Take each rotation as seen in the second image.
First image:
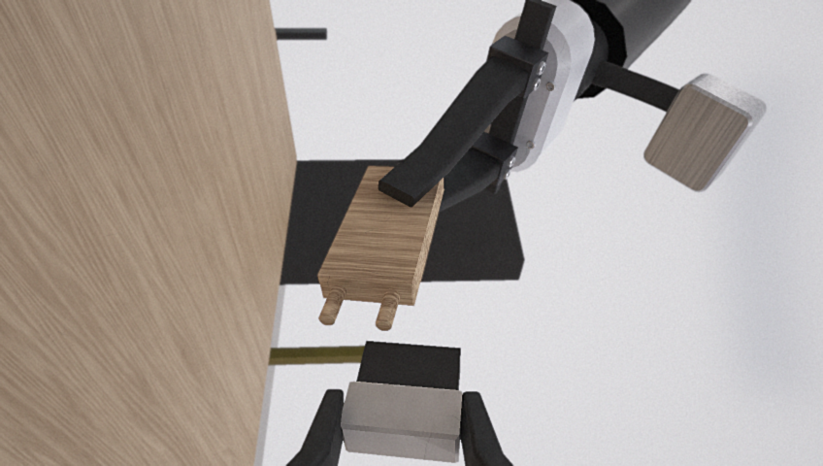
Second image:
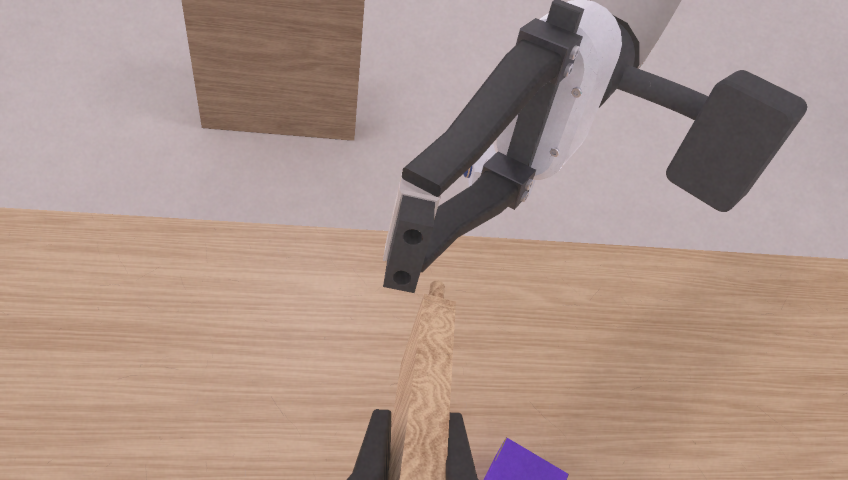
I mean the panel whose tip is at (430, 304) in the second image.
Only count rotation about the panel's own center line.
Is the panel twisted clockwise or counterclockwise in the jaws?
Clockwise
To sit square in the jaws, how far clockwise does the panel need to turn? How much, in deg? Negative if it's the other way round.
-13
